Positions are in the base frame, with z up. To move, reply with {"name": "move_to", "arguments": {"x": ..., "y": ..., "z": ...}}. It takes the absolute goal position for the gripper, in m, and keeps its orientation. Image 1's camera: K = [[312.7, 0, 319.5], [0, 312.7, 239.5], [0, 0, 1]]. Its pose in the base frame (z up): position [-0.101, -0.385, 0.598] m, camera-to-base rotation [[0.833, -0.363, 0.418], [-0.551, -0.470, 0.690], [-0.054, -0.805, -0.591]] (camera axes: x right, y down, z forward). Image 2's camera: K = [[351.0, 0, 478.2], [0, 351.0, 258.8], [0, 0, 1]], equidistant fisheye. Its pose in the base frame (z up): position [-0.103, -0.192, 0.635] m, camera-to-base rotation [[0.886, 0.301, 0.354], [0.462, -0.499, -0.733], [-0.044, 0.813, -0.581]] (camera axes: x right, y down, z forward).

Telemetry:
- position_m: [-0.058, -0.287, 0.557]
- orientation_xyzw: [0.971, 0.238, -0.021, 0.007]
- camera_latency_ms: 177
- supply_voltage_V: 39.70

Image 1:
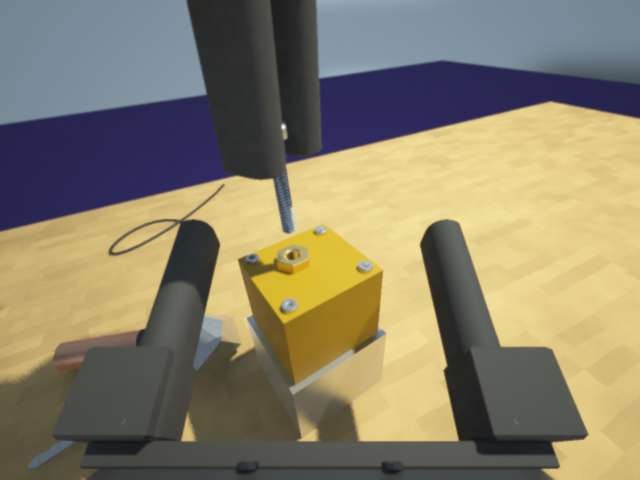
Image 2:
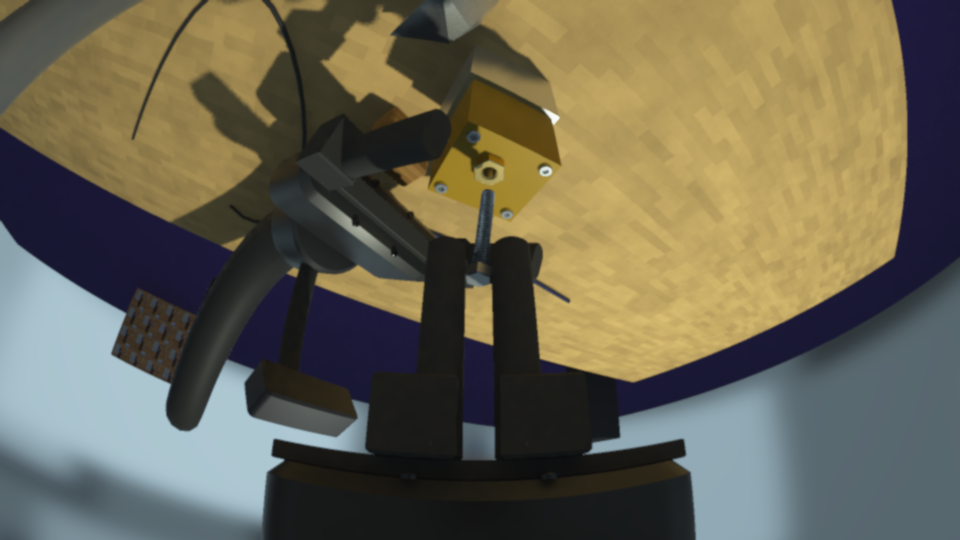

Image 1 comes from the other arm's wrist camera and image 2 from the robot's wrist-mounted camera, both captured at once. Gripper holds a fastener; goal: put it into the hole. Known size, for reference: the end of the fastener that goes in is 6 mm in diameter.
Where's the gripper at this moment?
[-0.058, -0.287, 0.557]
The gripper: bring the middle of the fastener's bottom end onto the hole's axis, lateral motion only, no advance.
{"name": "move_to", "arguments": {"x": -0.058, "y": -0.287, "z": 0.557}}
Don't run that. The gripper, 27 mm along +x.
{"name": "move_to", "arguments": {"x": -0.031, "y": -0.287, "z": 0.557}}
